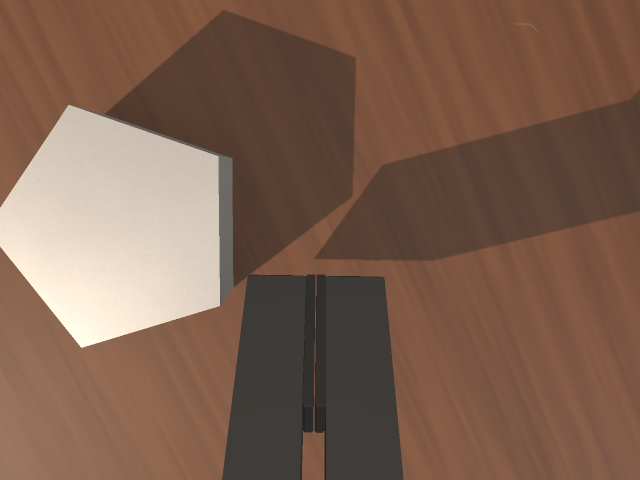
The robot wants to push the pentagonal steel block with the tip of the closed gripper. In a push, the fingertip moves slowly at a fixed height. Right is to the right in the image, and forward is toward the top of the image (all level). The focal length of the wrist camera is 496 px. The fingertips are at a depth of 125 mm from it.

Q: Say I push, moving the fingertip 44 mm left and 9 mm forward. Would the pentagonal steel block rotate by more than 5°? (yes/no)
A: yes

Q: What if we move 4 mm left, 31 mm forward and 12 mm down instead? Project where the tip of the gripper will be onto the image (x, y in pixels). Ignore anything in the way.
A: (302, 169)
